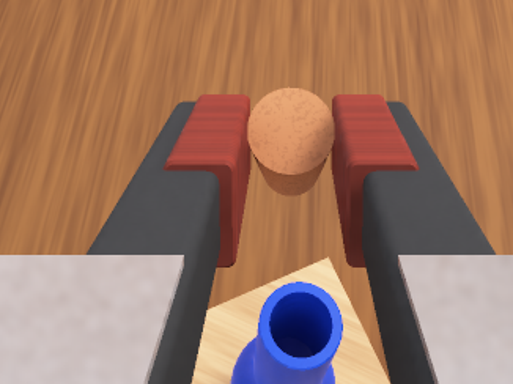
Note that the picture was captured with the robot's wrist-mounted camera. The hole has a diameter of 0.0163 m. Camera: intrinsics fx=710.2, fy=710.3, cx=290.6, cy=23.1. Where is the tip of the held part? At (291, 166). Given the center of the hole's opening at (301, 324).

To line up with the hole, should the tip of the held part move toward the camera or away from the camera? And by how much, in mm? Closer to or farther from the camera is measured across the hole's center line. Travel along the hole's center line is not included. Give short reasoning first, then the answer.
Tip at (291, 166), hole at (301, 324)
Gap along the axis ≈ 29.4 mm
Pushed straight in, it lands at (283, 215)
Its miss has a component of 101.7 px away from the camera
Scale that way ≈ 3.69 px/mm
Offset = 101.7 / 3.69 = 27.6 mm
Final answer: toward, 27.6 mm

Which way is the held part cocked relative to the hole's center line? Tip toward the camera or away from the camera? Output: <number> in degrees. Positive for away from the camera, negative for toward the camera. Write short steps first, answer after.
If it were straight, the held part would be seen about 28° from end-on
It's seen about 9° from end-on
Its top leans 28 - 9 = 19° toward the camera, so its tip points away from the camera
Final answer: 19

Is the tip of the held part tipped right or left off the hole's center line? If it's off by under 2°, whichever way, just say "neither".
neither
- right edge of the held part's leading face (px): (319, 172)
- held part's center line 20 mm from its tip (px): (291, 152)
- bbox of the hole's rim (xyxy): [269, 291, 332, 358]
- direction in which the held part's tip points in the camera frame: [0.00, 0.35, 0.94]
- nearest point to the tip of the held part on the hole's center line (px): (312, 285)
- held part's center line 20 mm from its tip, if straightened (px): (297, 125)
